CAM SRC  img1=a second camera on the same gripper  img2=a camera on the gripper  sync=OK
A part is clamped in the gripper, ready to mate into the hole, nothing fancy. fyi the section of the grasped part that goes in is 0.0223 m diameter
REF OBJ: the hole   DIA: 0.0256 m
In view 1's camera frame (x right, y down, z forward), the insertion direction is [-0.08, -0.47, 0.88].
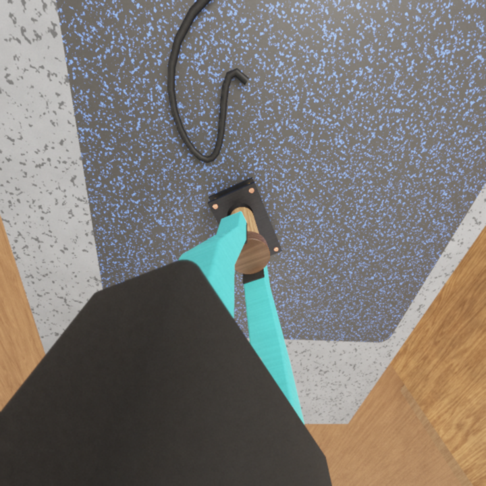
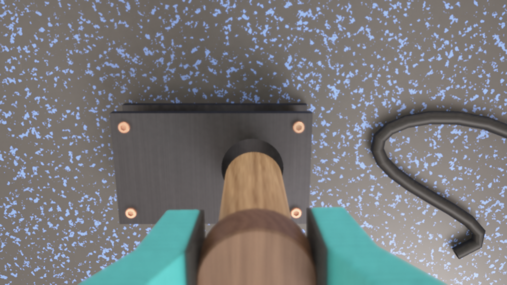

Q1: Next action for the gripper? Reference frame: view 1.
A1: It's lined up and straight, so push it straight in.
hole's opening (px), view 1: (240, 215)
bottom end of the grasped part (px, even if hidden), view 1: (241, 217)
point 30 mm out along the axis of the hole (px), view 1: (242, 228)
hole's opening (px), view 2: (252, 168)
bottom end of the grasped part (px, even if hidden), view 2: (253, 177)
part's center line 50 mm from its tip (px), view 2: (255, 238)
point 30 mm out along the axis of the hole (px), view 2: (252, 197)
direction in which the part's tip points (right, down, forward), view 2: [-0.01, -0.27, 0.96]
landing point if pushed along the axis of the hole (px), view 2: (253, 171)
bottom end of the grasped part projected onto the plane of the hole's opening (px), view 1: (241, 214)
